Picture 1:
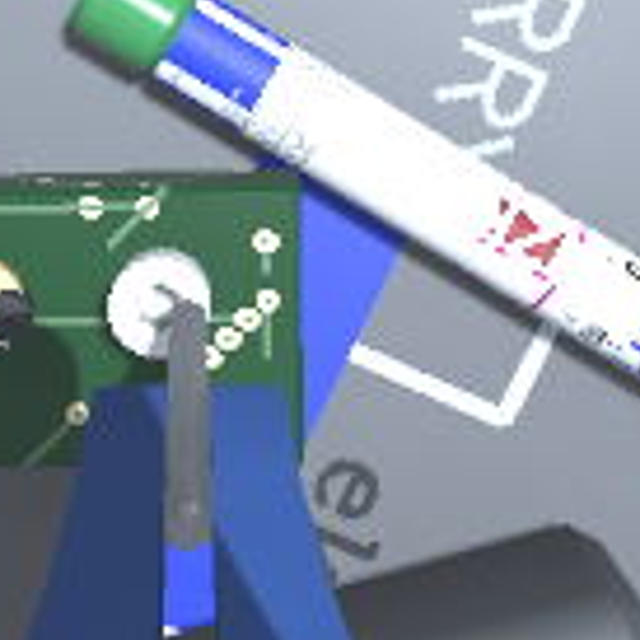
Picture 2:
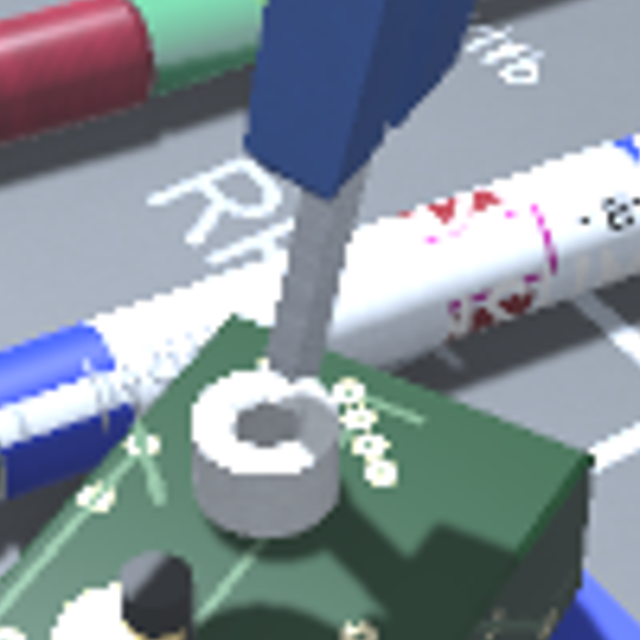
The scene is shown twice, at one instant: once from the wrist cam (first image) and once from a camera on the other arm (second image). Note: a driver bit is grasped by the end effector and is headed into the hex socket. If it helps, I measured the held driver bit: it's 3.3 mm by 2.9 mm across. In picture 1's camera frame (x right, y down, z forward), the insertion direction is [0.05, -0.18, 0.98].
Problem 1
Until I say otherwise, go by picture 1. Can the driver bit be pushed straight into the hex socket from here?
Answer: No. Swing the driver bit's rear end 10° toward the top of the picture, pivoting on its tip. Shift the driver bit 2.4 mm left. Then slide it straight in.
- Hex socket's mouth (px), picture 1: (159, 308)
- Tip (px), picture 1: (188, 317)
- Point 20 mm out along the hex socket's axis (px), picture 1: (148, 366)
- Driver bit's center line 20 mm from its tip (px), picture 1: (188, 424)
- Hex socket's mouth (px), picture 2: (266, 420)
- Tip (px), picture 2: (291, 364)
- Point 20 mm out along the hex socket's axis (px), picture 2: (264, 138)
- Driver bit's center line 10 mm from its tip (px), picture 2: (321, 237)
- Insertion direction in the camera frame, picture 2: [-0.02, 0.72, 0.70]
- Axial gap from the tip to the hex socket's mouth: 2.5 mm
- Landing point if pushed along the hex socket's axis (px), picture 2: (291, 396)
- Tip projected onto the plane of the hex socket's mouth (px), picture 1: (189, 310)

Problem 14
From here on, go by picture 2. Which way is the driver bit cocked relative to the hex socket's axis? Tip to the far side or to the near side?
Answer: Far side

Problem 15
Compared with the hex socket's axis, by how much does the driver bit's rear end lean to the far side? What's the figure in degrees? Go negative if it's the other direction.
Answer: -4
